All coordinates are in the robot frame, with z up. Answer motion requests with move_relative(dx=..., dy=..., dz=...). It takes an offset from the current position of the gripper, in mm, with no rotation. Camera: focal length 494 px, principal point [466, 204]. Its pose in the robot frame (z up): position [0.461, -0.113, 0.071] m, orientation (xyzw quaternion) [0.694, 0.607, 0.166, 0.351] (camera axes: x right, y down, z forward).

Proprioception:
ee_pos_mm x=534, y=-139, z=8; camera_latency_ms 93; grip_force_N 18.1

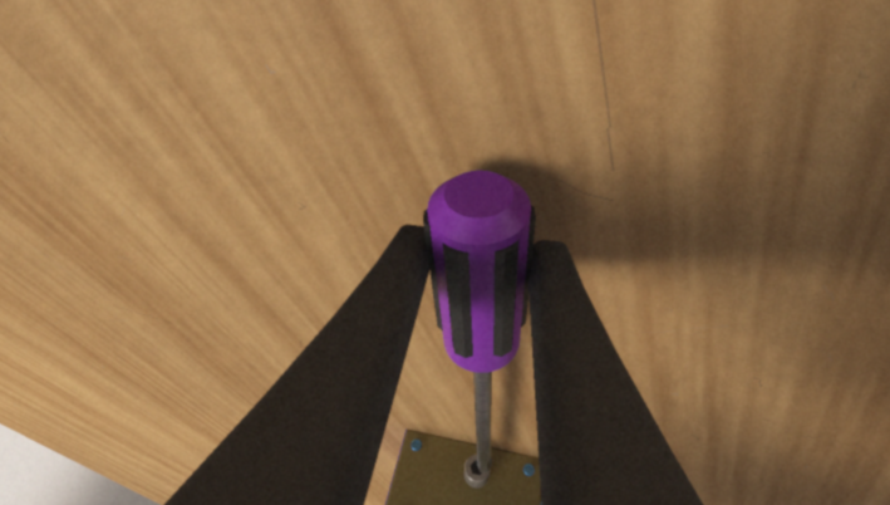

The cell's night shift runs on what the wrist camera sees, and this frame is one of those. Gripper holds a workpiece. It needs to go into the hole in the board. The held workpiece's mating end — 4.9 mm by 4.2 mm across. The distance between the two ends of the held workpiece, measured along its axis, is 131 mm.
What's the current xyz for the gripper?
x=534, y=-139, z=8

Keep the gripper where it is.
move_relative(dx=0, dy=0, dz=0)

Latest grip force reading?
18.1 N

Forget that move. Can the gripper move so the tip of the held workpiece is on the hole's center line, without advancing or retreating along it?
move_relative(dx=-1, dy=-2, dz=0)
